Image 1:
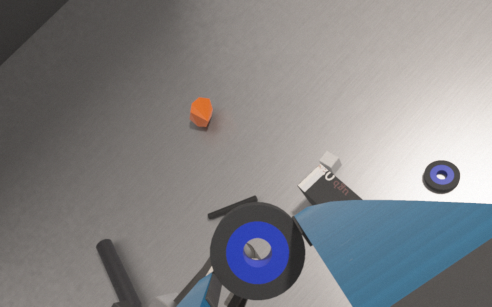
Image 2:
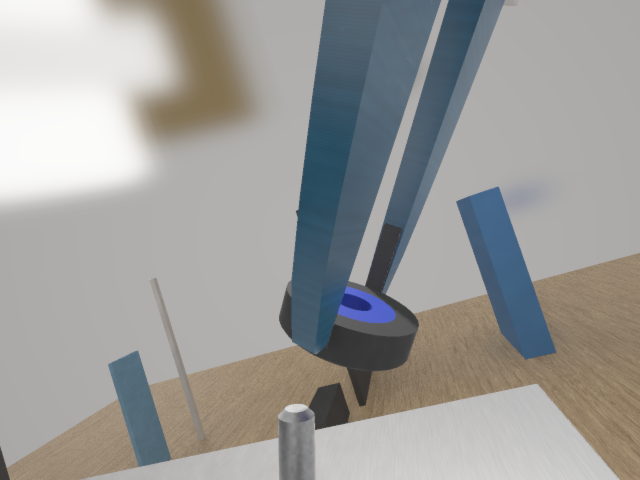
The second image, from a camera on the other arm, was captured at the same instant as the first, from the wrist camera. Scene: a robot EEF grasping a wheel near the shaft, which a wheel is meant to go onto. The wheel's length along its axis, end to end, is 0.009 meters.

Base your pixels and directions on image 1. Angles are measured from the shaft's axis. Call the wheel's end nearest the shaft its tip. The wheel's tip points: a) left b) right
a
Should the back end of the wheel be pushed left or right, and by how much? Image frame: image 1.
Left, 5°
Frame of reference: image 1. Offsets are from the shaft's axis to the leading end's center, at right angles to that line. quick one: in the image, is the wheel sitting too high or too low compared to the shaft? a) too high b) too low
b
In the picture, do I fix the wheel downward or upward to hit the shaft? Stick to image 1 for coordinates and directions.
Fix it upward in the picture.
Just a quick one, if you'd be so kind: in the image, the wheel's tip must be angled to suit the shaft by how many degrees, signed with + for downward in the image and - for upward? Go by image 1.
+23°
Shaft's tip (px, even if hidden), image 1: (232,243)
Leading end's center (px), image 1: (257,246)
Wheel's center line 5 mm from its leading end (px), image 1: (257,249)
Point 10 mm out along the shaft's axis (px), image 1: (229,239)
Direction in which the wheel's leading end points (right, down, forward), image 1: [0.02, -0.01, 1.00]
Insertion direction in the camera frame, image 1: [0.11, 0.38, 0.92]
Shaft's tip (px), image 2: (296,408)
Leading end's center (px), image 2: (342,333)
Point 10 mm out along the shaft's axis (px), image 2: (295,366)
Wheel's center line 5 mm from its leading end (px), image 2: (348,315)
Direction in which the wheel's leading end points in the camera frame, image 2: [-0.25, 0.95, 0.18]
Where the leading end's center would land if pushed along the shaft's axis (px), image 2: (345,401)
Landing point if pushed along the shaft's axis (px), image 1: (260,251)
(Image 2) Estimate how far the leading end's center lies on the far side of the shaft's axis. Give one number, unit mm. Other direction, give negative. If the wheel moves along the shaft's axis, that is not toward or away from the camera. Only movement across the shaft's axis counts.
3.3
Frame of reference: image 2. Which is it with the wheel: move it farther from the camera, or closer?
Move it closer to the camera, 3.3 mm.
